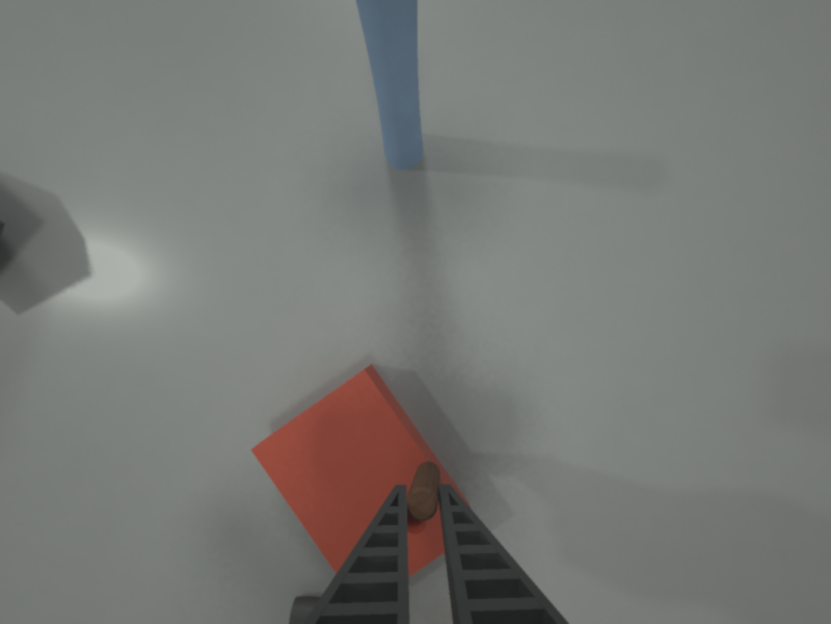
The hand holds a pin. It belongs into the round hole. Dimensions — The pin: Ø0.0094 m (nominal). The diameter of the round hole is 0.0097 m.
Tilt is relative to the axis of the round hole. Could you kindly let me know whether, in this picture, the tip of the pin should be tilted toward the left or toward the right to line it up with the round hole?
The tip should be tilted toward the left.
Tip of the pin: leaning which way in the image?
Right
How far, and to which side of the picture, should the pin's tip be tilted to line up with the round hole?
4° to the left
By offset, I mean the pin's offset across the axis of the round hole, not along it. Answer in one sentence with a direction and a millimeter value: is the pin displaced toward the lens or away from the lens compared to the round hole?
It is displaced 18.4 mm toward the lens.
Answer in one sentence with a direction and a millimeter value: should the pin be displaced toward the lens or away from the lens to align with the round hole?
It should be displaced 18.4 mm away from the lens.
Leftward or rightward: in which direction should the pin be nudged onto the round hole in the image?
Leftward
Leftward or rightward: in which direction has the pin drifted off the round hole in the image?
Rightward
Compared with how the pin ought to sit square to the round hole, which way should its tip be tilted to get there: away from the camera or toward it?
Toward it
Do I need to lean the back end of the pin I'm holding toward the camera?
No.
